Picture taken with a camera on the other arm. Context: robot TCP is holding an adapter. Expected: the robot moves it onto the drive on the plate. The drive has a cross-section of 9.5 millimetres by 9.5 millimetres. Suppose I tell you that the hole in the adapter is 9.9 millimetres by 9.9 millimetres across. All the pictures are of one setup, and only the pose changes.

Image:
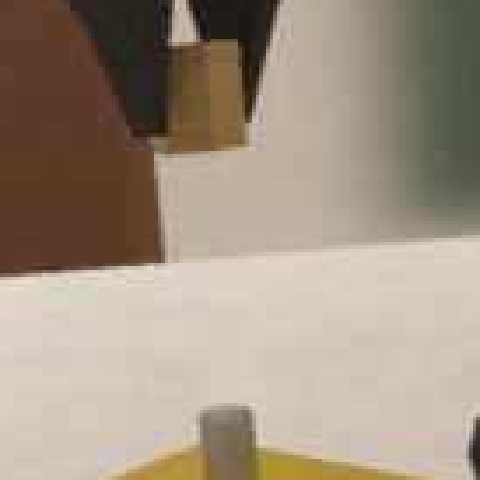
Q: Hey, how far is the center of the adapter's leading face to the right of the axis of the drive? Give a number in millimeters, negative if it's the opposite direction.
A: 0
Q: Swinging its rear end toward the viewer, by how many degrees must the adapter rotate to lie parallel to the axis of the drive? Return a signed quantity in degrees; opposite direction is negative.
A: 0
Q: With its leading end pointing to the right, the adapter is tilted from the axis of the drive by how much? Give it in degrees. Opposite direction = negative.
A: 0
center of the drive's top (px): x=224, y=408
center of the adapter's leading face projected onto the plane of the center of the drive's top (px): x=224, y=408
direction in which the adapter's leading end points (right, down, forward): [0.10, 0.98, 0.19]

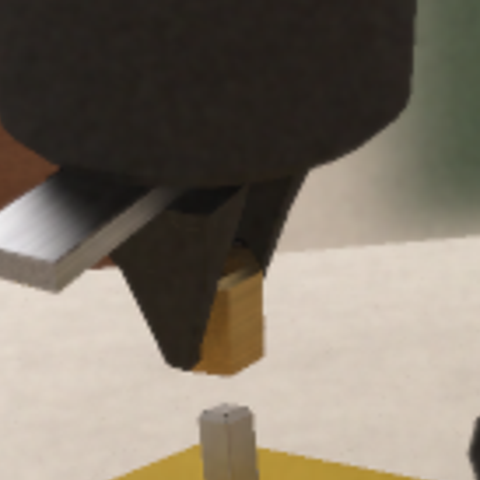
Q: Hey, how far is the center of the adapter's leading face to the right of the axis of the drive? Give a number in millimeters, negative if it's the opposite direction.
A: 0
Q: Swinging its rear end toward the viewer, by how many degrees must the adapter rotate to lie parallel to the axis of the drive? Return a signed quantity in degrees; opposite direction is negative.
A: -21
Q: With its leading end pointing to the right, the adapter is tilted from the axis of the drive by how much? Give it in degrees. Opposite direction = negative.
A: -3
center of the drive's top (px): x=224, y=408
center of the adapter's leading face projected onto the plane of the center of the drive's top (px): x=224, y=407
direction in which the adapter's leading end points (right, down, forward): [0.06, 0.85, 0.53]

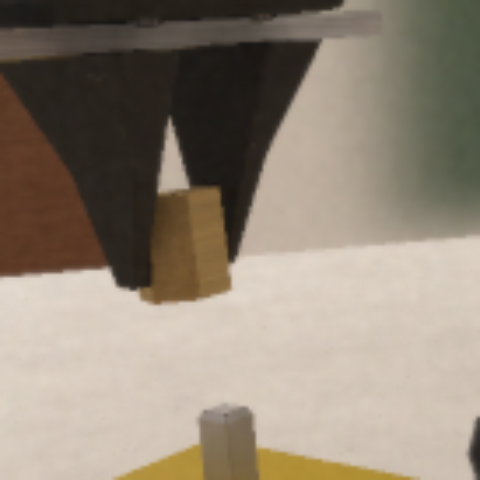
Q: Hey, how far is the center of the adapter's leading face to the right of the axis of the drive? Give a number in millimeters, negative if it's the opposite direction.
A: -6
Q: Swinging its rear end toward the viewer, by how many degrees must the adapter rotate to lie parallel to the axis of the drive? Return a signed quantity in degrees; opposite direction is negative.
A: 2
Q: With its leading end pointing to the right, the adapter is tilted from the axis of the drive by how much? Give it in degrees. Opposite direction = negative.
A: 2
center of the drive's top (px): x=224, y=408
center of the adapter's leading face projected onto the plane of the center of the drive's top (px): x=197, y=418
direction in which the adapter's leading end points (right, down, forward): [0.14, 0.98, 0.16]

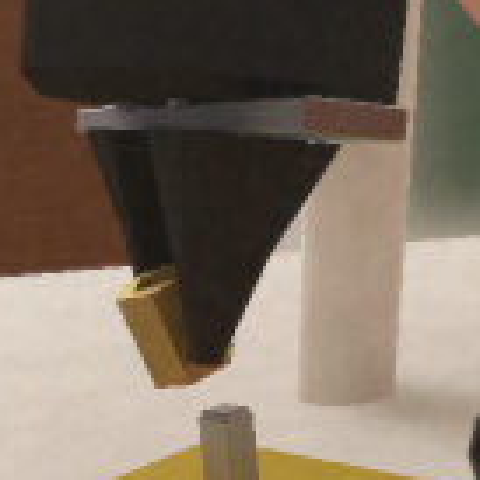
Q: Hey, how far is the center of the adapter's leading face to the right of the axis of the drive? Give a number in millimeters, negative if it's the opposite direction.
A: -6
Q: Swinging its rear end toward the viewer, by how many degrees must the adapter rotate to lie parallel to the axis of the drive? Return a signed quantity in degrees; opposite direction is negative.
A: -7
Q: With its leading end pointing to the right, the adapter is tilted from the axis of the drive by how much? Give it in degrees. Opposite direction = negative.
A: 17
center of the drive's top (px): x=224, y=408
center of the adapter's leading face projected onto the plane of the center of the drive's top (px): x=200, y=413
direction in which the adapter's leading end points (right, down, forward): [0.39, 0.88, 0.28]

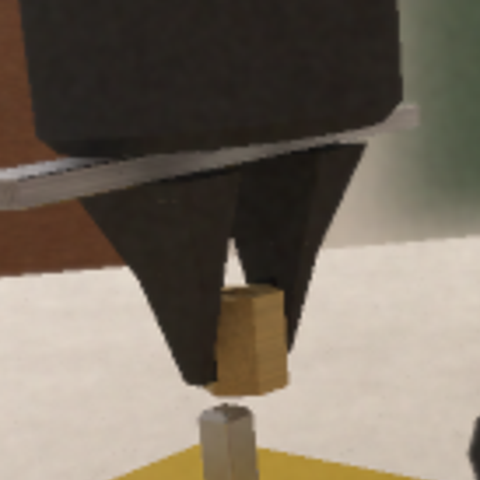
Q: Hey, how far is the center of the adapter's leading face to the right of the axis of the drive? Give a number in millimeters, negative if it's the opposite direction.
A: 5
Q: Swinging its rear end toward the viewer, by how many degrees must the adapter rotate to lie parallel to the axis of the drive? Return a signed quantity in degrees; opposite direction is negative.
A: 1
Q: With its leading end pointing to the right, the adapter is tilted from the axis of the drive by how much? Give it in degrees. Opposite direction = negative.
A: -1
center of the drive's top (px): x=224, y=408
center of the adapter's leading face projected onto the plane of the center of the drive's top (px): x=245, y=398
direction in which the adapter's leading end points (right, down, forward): [0.08, 0.98, 0.18]

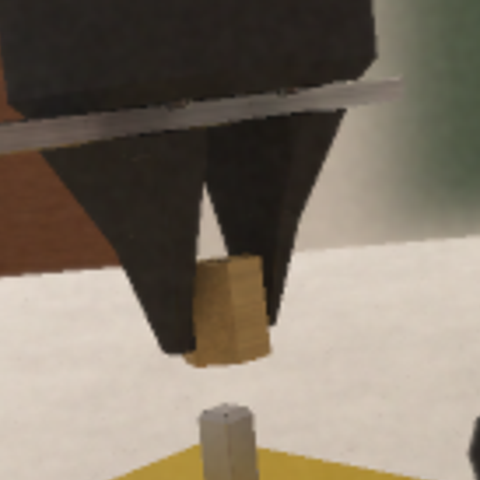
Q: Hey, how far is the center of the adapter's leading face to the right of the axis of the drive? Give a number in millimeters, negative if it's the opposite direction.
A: 2
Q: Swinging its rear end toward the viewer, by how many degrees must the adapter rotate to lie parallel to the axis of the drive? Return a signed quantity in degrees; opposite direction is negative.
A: 4
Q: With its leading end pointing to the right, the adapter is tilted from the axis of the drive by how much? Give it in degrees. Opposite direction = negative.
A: 2
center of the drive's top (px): x=224, y=408
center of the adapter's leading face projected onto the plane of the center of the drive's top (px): x=231, y=405
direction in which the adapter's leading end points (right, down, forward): [0.13, 0.98, 0.12]

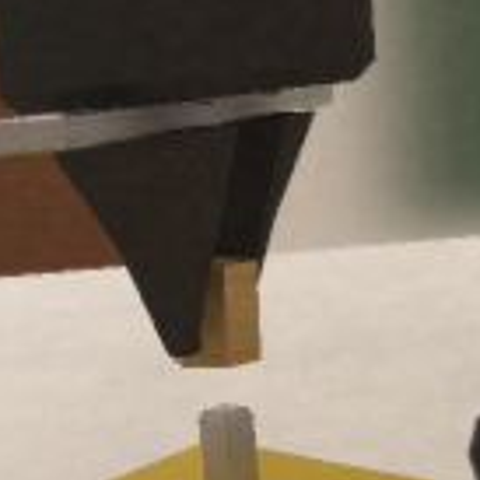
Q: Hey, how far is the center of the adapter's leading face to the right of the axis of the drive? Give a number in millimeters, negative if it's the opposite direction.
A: -1
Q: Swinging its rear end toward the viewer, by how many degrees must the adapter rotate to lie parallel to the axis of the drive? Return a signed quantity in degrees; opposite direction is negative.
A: 2
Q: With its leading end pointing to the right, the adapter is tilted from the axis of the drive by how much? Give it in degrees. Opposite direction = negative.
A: -2
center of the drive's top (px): x=224, y=408
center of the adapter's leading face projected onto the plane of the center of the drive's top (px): x=220, y=409
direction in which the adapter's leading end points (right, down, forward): [0.06, 0.99, 0.15]

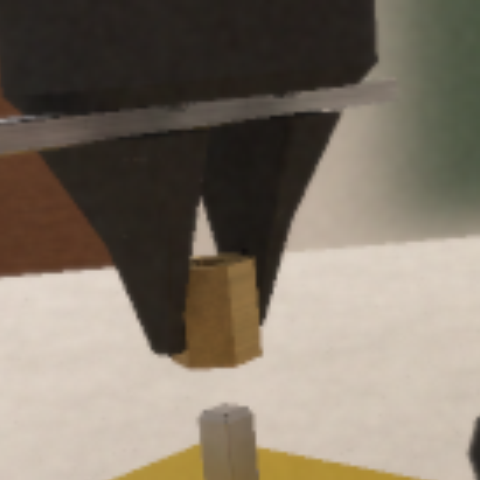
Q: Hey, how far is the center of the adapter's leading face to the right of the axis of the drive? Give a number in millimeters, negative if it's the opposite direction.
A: -1
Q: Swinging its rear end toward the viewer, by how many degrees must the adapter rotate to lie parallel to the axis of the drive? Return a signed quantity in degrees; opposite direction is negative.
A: 0
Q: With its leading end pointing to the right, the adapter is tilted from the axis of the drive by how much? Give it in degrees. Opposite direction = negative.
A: 0
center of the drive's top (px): x=224, y=408
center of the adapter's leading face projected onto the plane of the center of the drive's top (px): x=221, y=406
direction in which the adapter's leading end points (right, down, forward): [0.10, 0.98, 0.19]
